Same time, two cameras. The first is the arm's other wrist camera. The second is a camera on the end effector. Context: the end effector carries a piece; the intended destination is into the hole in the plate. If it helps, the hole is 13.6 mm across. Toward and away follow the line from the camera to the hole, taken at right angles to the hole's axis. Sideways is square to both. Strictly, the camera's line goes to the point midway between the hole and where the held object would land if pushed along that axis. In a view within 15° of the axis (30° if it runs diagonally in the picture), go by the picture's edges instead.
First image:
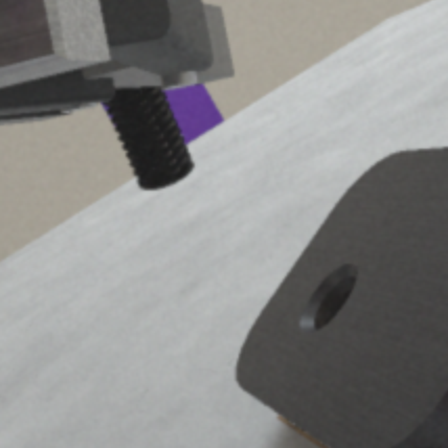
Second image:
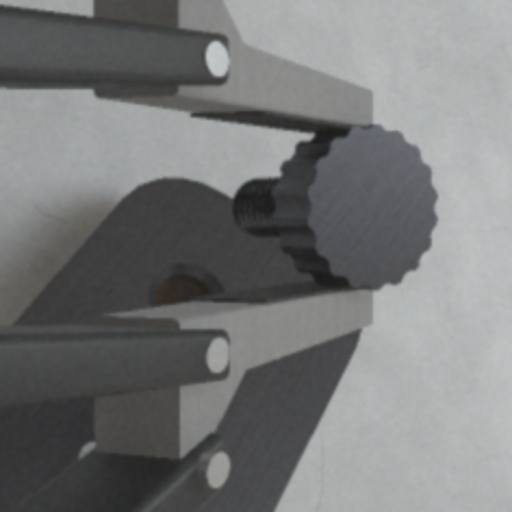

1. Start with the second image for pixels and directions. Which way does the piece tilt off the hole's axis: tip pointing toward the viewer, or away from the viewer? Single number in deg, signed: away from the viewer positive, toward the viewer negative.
15.3
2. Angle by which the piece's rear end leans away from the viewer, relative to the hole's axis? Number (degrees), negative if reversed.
-15.3
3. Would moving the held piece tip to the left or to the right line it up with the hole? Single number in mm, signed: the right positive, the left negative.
1
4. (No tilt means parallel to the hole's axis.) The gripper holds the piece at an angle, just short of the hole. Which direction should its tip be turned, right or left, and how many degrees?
Right, 24.9 degrees
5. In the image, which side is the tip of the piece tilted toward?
Left
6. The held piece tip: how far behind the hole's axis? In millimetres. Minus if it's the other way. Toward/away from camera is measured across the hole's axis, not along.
-1
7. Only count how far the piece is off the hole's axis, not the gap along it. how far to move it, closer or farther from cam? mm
farther, 1 mm
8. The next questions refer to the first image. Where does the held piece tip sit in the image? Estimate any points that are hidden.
[167, 176]
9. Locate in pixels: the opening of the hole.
[328, 297]
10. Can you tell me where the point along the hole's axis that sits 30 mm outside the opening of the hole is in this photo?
[221, 211]
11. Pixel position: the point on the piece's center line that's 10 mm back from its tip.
[148, 131]
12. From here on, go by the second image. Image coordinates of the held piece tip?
[257, 207]
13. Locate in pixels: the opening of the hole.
[188, 297]
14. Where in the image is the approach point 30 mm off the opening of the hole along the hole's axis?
[239, 238]
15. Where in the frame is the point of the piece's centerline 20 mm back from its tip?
[319, 207]
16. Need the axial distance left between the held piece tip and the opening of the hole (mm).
43
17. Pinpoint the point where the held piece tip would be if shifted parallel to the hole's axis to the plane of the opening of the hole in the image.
[181, 297]
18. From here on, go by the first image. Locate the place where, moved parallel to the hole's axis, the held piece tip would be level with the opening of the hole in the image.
[326, 303]
